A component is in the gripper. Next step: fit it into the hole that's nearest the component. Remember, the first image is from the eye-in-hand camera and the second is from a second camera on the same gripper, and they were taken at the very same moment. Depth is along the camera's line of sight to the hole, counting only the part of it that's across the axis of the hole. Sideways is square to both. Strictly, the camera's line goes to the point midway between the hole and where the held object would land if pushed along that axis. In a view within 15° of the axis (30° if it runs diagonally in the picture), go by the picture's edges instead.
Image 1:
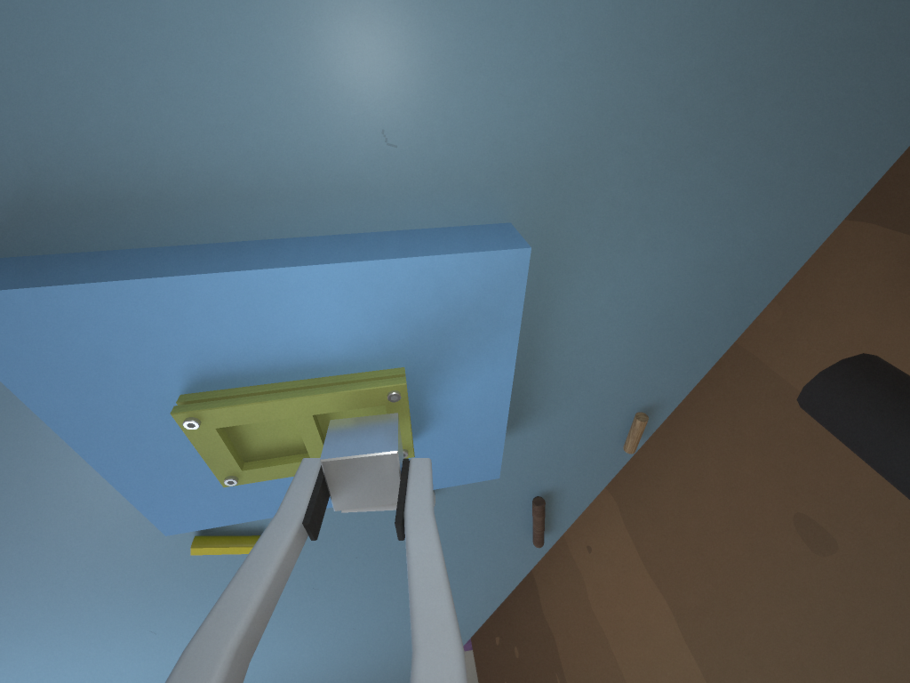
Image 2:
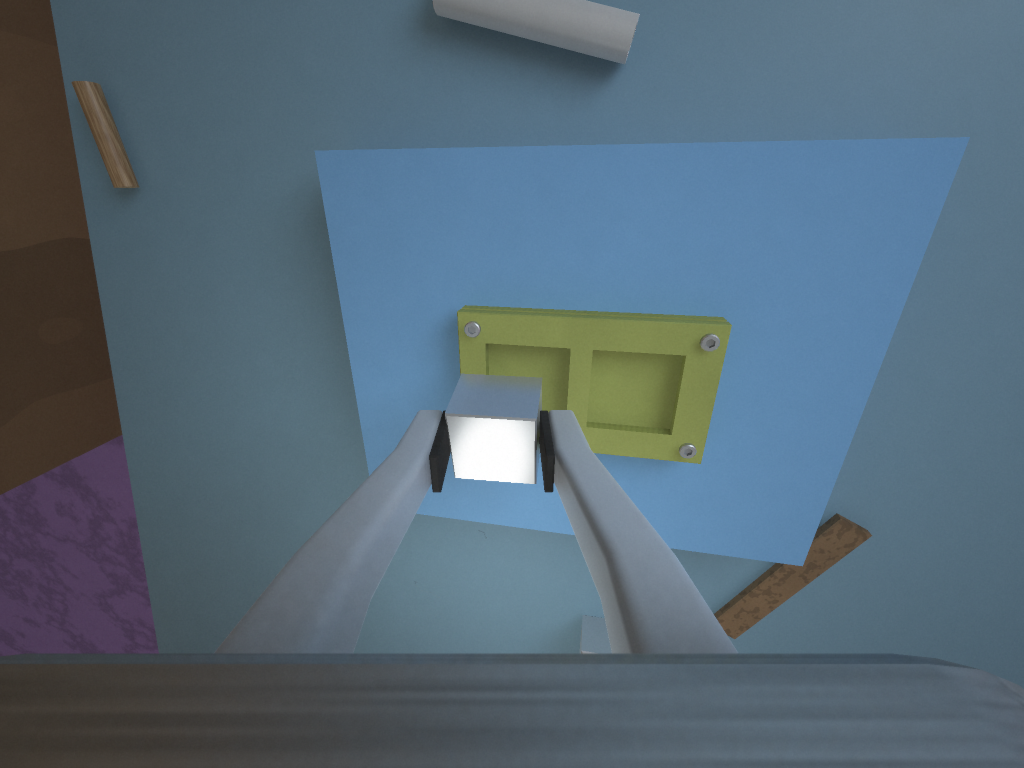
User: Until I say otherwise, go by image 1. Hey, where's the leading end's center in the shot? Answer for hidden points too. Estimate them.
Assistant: x=369, y=440
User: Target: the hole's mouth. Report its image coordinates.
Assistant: x=355, y=432
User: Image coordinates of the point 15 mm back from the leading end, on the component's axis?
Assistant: x=366, y=469
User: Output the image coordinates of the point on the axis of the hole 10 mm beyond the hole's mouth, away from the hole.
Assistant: x=354, y=452
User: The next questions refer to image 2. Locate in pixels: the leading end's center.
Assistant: x=503, y=406
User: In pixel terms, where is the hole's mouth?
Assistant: x=526, y=385
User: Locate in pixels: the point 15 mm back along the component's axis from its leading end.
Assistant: x=496, y=436
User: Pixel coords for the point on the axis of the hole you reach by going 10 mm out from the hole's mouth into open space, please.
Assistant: x=521, y=397
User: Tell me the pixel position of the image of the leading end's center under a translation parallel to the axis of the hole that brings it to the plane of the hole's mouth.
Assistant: x=508, y=395
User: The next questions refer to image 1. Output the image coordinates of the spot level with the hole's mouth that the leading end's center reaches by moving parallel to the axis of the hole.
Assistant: x=369, y=423
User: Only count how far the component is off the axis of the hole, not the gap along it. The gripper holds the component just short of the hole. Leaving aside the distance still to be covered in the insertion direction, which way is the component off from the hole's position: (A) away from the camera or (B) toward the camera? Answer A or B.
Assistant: B
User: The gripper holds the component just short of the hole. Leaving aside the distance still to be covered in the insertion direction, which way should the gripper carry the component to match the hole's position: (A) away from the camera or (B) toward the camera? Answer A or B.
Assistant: A
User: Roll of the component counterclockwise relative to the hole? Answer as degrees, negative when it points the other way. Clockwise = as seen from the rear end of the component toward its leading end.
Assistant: 0.0
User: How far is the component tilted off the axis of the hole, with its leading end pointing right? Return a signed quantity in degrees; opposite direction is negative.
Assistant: 4.6
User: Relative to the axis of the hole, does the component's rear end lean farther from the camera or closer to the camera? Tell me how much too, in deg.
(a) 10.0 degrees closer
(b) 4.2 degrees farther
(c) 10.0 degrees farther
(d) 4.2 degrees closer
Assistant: a
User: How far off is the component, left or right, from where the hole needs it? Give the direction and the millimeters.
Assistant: 5.6 mm right
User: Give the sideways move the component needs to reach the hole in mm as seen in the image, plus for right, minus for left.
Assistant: -5.6 mm
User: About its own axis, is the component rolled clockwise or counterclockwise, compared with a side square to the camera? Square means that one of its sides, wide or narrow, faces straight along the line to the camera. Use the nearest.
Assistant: counterclockwise
